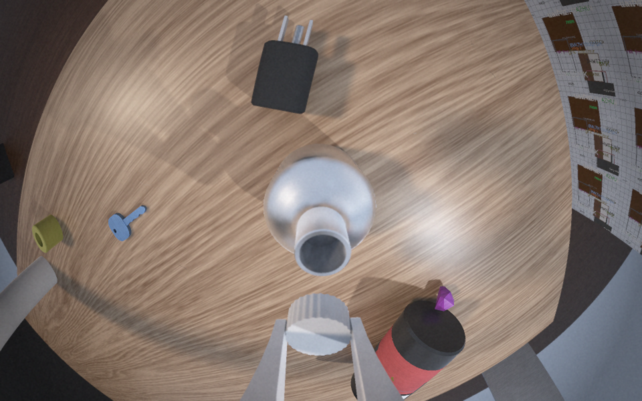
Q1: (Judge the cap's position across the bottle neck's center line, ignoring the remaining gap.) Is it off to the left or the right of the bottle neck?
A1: left

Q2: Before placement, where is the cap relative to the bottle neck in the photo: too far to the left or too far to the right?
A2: It's too far to the left.

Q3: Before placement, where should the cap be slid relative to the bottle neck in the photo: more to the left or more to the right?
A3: It should be slid more to the right.

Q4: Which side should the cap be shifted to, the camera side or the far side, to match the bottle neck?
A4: The camera side, 31.1 mm.
